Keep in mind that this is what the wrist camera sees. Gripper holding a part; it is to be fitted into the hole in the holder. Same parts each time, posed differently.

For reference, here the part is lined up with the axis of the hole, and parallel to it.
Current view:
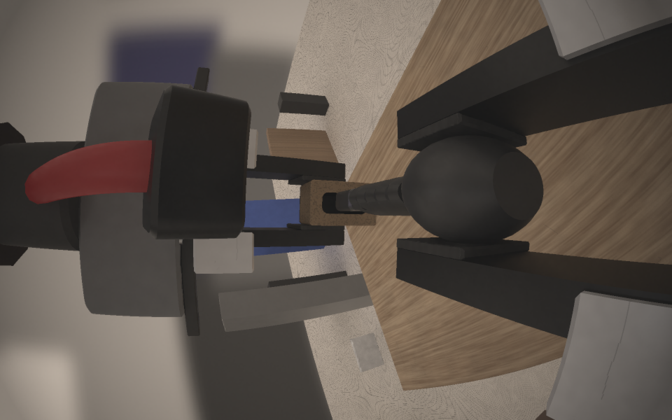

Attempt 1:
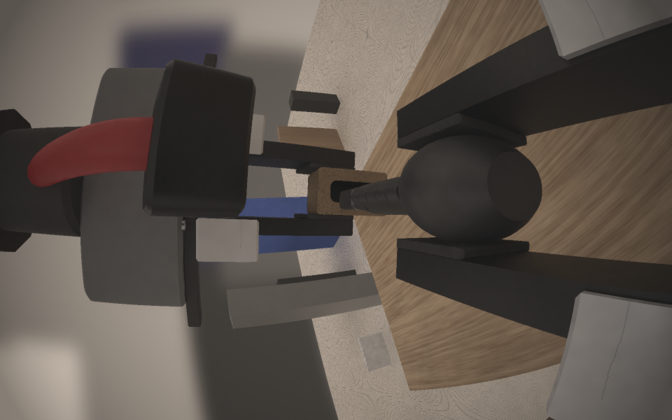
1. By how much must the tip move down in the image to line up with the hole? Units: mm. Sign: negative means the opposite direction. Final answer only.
-4.2

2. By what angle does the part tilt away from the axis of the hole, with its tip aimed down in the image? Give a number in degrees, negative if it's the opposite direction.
0

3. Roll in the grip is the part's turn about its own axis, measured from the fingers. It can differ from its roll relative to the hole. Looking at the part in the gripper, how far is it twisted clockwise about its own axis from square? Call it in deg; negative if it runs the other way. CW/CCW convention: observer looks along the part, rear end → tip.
0

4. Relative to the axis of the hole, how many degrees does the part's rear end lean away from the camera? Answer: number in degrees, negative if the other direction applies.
0
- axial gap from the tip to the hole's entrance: 9.7 mm

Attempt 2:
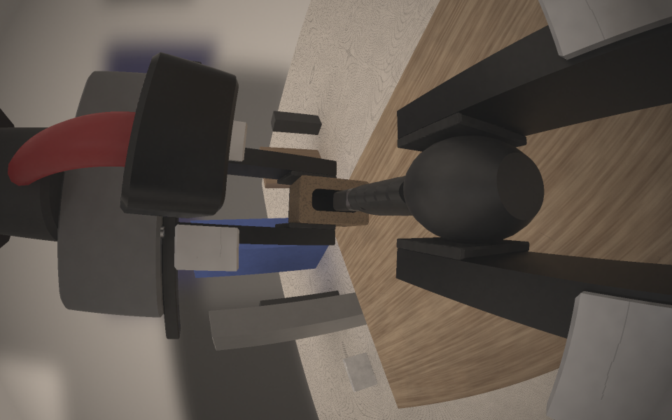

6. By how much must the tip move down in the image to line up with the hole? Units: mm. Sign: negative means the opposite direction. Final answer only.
-2.9

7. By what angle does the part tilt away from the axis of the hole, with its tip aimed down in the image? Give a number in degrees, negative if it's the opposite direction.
-4

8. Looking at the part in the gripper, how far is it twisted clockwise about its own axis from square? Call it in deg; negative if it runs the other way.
0

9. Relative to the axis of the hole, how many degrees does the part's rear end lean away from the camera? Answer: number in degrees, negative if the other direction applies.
-1
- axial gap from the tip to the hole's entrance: 11.2 mm

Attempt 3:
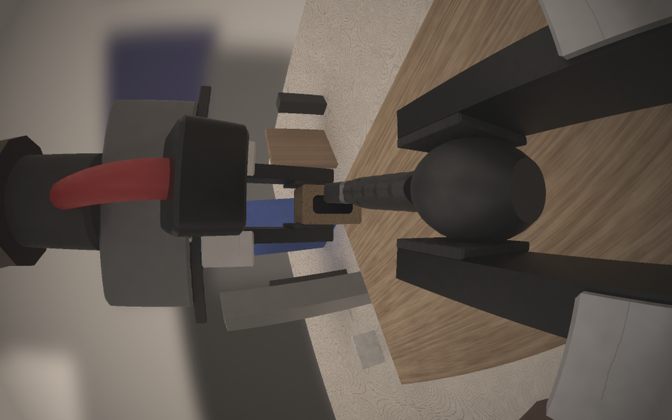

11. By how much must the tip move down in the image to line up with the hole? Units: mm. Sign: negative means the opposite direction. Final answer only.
4.0

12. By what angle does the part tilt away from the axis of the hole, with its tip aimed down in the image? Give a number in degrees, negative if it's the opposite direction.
-4

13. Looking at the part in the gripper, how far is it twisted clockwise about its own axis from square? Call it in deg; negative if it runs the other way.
0

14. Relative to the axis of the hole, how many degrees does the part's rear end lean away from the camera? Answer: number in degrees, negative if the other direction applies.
6
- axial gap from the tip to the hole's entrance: 34.2 mm

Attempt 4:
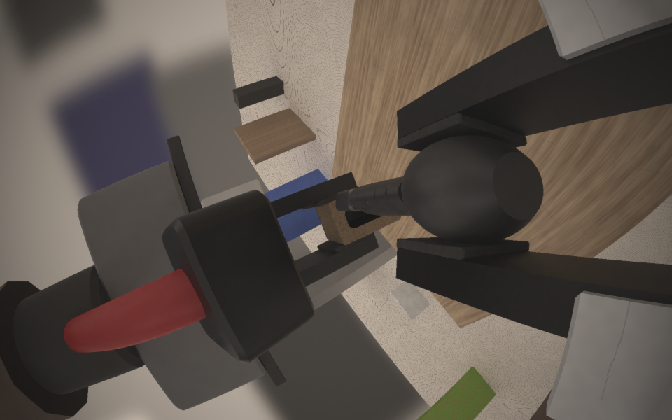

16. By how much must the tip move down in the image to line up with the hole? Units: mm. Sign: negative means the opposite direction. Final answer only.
4.3

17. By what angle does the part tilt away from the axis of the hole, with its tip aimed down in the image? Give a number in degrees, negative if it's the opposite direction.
0

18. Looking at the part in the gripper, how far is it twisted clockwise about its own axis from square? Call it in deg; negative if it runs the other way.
0

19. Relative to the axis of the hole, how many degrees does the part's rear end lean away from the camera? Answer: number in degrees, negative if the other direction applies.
0
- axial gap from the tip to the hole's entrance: 12.0 mm

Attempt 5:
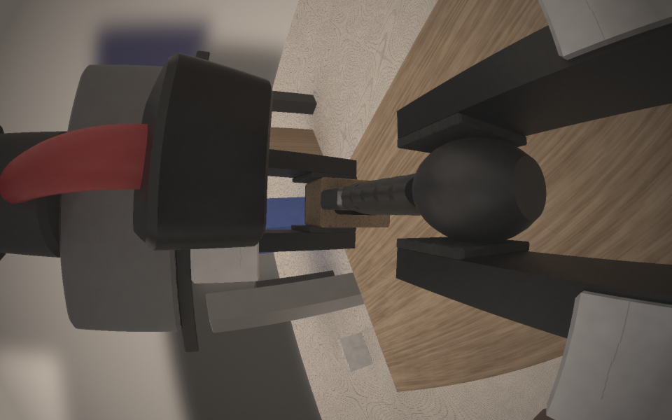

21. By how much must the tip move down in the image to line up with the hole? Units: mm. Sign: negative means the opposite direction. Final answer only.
1.7

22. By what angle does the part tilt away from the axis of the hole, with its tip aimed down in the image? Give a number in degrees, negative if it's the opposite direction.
-1

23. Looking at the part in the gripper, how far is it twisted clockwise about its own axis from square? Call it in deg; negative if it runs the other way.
0

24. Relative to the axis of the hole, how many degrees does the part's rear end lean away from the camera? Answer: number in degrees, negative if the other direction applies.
6
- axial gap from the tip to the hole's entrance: 4.0 mm

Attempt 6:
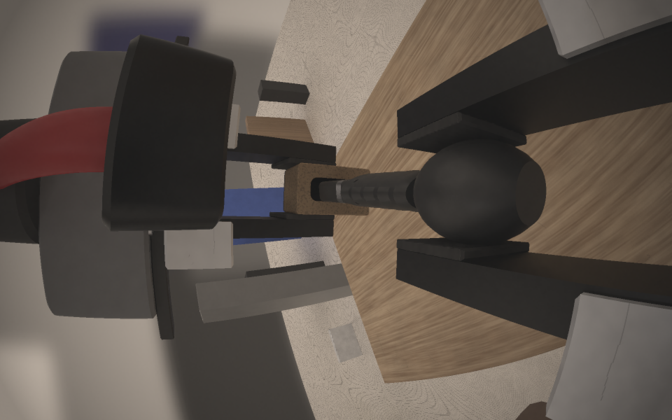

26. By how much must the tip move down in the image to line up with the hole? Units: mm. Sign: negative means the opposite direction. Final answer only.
0.1

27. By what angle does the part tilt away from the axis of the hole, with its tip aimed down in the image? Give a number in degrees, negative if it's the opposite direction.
-3

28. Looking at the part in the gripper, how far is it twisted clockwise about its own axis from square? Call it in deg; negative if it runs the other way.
-9

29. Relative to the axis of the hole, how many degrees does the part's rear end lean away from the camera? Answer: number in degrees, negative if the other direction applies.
5
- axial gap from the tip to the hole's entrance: 5.0 mm

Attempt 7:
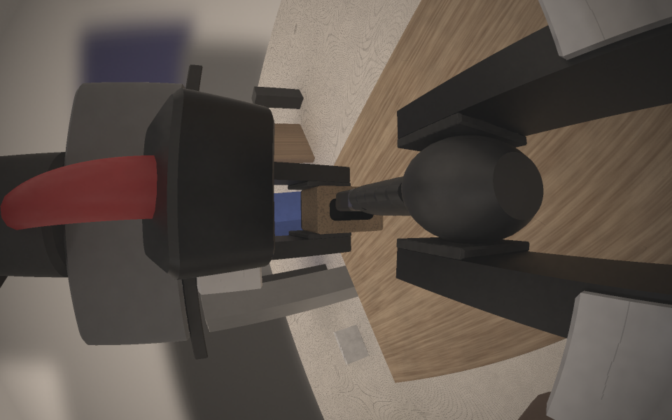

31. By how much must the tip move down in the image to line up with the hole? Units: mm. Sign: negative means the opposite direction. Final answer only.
3.0

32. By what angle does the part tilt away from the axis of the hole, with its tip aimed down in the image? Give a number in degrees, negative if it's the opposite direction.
1

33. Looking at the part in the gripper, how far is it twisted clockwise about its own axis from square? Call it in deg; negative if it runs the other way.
0

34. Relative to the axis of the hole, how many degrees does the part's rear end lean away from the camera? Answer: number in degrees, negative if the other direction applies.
-5
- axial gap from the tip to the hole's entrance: 9.4 mm
